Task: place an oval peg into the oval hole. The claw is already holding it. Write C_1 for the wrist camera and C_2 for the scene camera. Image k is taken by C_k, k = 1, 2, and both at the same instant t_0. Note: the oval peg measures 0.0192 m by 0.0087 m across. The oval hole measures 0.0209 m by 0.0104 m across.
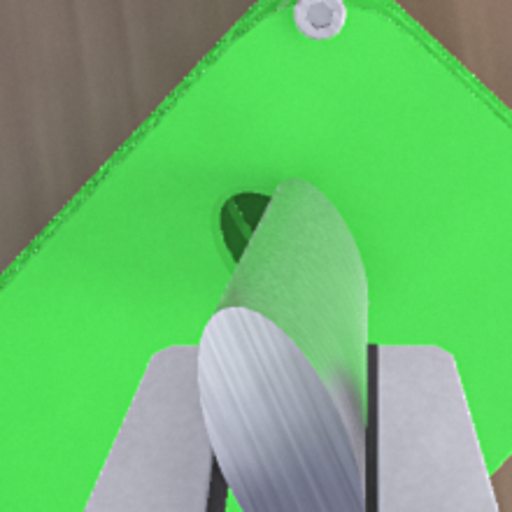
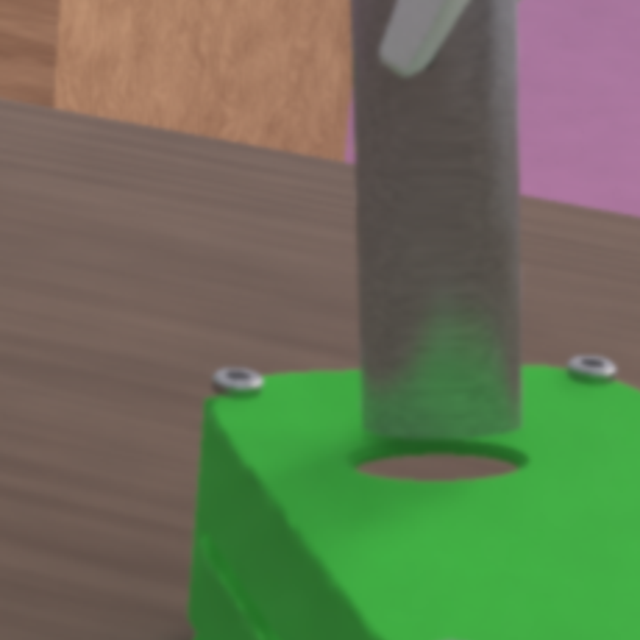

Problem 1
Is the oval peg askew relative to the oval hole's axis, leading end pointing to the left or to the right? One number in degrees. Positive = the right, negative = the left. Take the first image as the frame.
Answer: 2
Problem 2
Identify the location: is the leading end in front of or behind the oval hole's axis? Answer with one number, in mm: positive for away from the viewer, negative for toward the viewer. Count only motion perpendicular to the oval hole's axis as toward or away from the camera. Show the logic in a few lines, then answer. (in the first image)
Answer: The first image: leading end at (319, 254), oval hole at (288, 261)
The second image: leading end at (442, 426), oval hole at (437, 460)
Let g be the gap along the axis, d the offset away from the first image's camera, and s the offset to the right in the first image
s ≈ 3.6 mm
In the first image it looks -1.1 mm out along the axis: 0.3 g + 0.95 d - 0.04 s = -1.1
In the second image it looks 4.1 mm out along the axis: 0.93 g - 0.18 d + 0.33 s = 4.1
Solving: g = 2.8 mm, d = -1.9 mm
So: -1.9
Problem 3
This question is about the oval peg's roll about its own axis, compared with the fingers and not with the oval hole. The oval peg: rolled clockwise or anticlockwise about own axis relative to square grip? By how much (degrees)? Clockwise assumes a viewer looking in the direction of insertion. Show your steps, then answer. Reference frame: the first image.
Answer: Across its leading end, its midline runs from (286, 271) to (352, 238)
Square in the fingers, that would run from (283, 254) to (356, 254)
So it's rolled about 26° anticlockwise
So: anticlockwise, 26°
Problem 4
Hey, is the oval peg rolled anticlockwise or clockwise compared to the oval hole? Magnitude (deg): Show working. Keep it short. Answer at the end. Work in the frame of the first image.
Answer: Across its leading end, its midline runs from (286, 271) to (352, 238)
Matched to the oval hole, that would run from (294, 282) to (345, 226)
So it's rolled about 21° clockwise
So: clockwise, 21°
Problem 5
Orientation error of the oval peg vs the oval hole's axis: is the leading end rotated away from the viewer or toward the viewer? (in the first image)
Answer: away
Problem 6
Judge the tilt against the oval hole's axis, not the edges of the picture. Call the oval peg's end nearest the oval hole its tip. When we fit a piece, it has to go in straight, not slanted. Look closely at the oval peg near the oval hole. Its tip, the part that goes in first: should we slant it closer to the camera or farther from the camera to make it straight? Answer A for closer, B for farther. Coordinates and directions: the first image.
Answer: A
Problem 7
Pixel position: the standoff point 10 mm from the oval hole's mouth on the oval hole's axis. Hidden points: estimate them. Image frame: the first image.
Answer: (285, 289)
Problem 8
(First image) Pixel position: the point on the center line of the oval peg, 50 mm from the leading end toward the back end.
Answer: (295, 374)
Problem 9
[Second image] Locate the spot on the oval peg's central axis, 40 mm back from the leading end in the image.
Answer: (435, 99)
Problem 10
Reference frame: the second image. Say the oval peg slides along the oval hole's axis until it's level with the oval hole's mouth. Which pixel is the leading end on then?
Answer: (439, 447)
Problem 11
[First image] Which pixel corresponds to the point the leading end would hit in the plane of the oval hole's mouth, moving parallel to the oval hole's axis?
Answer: (320, 247)
